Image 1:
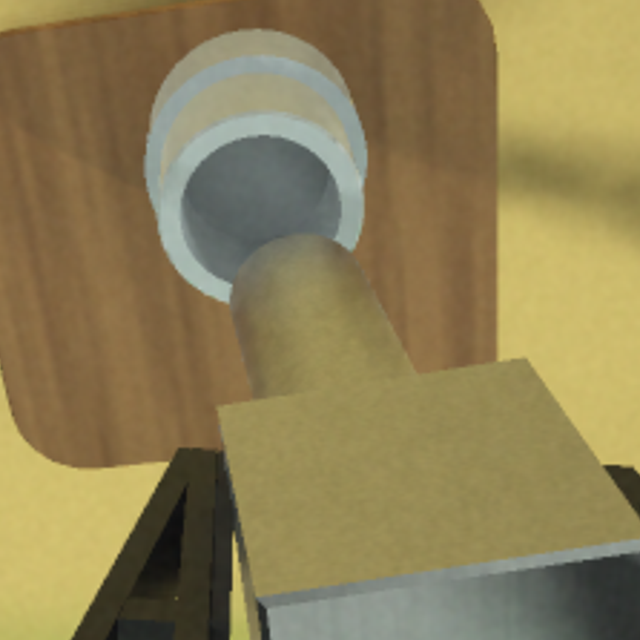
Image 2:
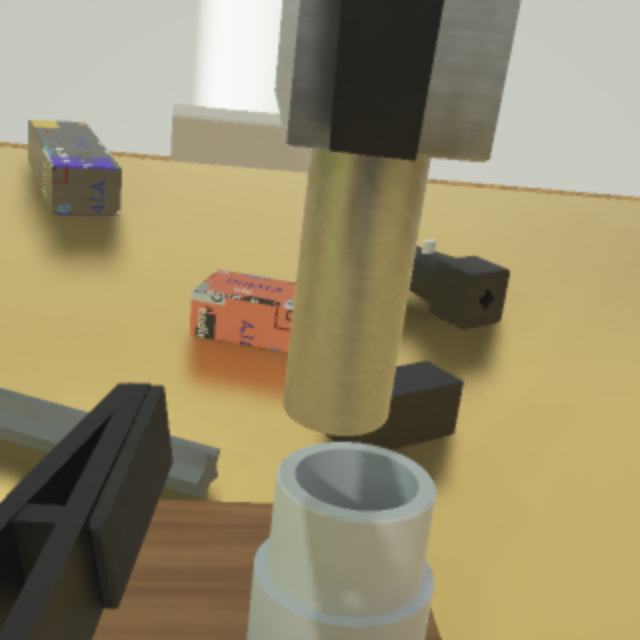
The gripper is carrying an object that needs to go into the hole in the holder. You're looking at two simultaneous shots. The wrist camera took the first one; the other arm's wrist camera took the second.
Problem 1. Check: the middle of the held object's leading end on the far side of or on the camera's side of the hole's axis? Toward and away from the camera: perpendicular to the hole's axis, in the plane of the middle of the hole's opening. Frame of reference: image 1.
Far side
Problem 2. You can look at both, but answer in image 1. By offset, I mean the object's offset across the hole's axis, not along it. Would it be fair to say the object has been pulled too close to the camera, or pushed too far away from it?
pushed
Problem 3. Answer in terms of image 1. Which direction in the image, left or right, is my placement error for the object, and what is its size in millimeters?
Right, 3 mm
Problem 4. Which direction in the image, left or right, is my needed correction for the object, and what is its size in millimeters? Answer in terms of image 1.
Left, 3 mm
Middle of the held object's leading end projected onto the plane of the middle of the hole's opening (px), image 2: (325, 487)
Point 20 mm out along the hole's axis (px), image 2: (374, 350)
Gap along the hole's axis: 13 mm
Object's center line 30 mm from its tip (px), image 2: (364, 195)
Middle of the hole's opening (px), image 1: (260, 214)
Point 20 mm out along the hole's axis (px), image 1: (267, 288)
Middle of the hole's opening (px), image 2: (357, 478)
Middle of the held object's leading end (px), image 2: (335, 407)
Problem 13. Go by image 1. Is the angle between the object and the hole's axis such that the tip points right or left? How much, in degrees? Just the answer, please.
Left, 5 degrees
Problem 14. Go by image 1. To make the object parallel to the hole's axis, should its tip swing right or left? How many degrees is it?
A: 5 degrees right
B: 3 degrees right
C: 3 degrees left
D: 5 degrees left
A
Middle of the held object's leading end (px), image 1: (298, 298)
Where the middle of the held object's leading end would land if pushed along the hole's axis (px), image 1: (290, 251)
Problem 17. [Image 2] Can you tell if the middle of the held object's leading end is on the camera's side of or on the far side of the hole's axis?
Camera's side
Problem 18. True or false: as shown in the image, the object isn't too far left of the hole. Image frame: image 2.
False
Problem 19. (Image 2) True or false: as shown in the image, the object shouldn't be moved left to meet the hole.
True
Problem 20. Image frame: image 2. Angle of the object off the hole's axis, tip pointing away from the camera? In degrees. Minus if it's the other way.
+5
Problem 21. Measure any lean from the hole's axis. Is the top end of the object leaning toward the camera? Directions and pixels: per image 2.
Yes
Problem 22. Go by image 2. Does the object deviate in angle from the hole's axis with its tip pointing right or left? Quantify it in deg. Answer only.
Left, 1 degree
